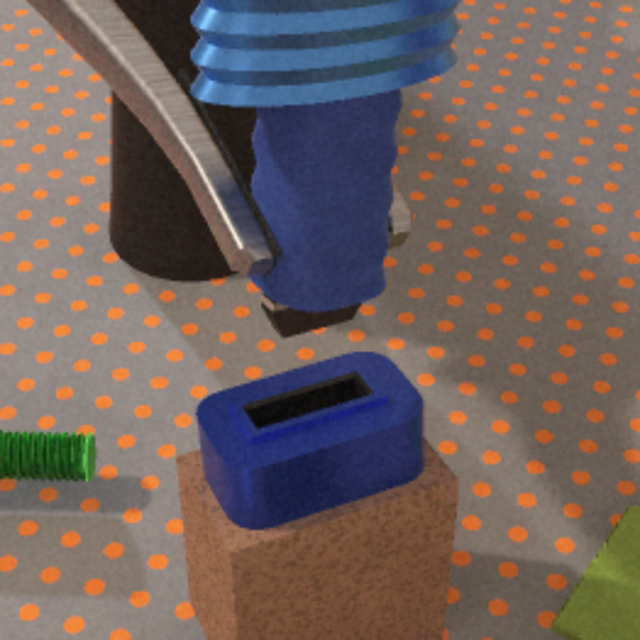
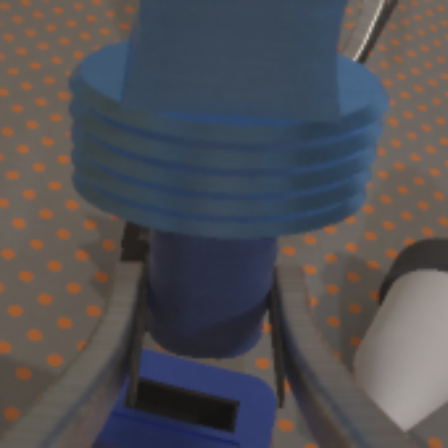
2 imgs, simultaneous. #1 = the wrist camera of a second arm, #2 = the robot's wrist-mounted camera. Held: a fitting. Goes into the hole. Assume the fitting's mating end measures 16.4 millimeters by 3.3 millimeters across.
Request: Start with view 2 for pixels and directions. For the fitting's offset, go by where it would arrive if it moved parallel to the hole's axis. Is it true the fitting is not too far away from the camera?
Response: No
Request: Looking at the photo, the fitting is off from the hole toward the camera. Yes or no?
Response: No
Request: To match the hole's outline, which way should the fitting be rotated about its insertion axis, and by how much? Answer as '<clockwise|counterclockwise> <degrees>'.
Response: clockwise 9
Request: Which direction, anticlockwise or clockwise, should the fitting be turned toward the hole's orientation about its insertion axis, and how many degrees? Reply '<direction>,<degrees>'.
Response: clockwise,9
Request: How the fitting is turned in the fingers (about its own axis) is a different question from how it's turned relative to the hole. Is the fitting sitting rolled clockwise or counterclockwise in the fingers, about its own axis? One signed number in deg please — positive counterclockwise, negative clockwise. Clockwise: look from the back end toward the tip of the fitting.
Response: -1
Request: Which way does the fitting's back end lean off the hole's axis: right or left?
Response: left
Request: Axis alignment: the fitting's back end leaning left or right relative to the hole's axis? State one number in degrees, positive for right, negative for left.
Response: -7
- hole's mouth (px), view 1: [307, 399]
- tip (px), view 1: [314, 325]
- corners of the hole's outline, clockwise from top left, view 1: [246, 406], [354, 374], [368, 392], [259, 426]
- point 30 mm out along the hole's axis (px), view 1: [295, 235]
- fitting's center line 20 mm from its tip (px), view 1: [321, 203]
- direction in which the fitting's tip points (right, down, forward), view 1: [-0.04, 0.85, 0.53]
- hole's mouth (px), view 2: [181, 404]
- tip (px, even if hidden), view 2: [202, 336]
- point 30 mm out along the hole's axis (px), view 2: [214, 317]
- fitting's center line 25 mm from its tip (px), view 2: [212, 248]
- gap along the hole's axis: 16.8 mm
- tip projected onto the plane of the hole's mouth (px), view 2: [185, 383]
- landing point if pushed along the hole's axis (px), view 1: [320, 414]
